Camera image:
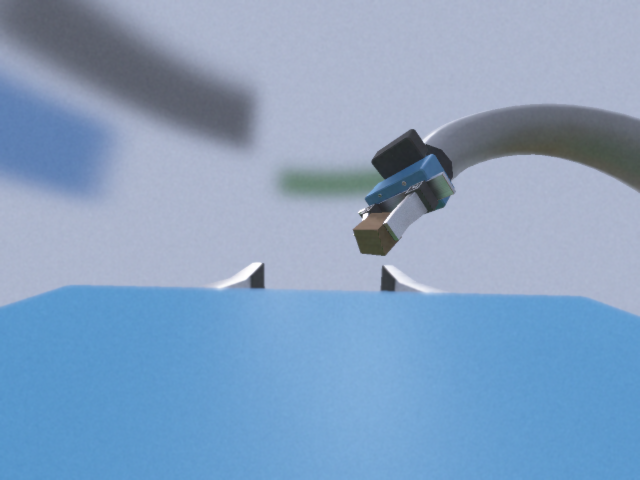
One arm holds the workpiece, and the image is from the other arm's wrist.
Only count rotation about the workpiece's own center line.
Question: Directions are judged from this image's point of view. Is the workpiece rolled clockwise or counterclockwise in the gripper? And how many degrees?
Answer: Clockwise, 18 degrees
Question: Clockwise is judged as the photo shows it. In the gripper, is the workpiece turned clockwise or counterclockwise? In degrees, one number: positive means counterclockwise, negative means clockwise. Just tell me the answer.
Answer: -18
